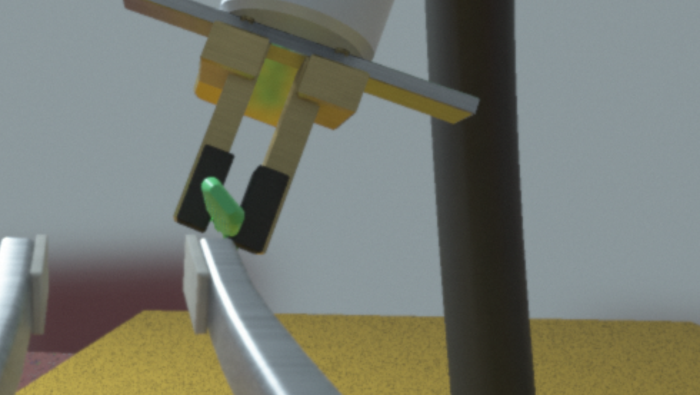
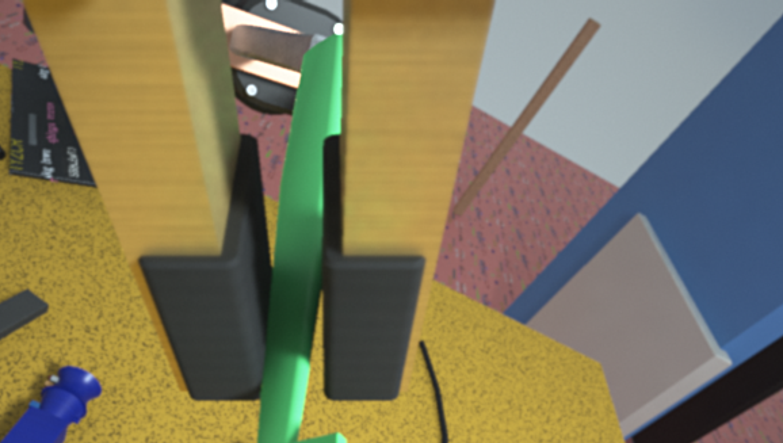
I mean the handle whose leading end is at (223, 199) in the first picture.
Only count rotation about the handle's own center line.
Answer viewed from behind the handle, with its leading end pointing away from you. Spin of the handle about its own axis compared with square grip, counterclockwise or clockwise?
counterclockwise

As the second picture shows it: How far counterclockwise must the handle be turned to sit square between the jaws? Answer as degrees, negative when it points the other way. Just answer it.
-30

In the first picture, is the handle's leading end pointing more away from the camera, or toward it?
toward
